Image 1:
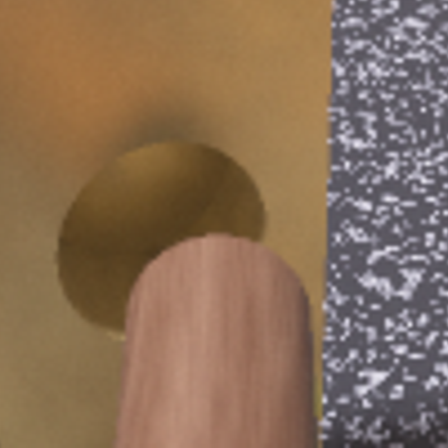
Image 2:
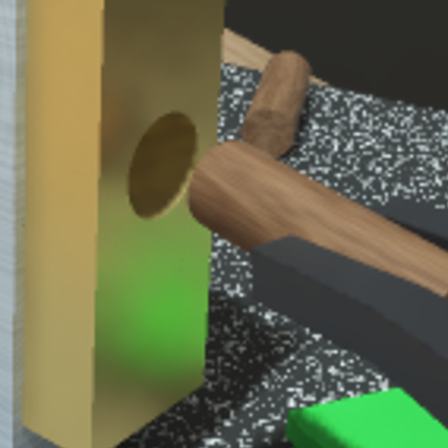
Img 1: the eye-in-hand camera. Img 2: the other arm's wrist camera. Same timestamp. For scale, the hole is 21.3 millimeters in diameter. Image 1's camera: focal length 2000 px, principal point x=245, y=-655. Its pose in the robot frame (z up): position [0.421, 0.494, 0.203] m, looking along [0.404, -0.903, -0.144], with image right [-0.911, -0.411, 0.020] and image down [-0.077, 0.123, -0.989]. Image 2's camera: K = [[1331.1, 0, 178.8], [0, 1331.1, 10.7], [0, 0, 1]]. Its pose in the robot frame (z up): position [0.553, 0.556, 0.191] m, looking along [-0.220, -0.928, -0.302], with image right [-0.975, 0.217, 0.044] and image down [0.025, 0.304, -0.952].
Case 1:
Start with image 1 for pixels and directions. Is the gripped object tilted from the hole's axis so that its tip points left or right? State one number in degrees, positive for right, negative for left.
+14
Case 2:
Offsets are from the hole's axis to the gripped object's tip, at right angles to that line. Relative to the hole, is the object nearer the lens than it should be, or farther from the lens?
Farther
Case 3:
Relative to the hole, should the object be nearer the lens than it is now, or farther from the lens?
Nearer
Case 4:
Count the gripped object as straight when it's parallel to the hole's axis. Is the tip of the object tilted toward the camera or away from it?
away
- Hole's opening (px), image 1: x=163, y=242
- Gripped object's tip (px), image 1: x=219, y=320
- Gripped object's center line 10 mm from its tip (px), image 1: x=217, y=392
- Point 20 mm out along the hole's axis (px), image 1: x=212, y=370
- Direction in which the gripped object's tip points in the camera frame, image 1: [0.00, -0.15, 0.99]
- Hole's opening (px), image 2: x=163, y=166
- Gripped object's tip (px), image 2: x=224, y=184
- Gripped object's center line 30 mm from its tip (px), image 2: x=335, y=249
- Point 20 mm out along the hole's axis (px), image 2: x=250, y=197
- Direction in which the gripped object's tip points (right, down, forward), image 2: [-0.60, -0.27, 0.75]
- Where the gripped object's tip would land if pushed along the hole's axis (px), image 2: x=172, y=164
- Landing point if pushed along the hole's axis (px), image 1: x=188, y=244
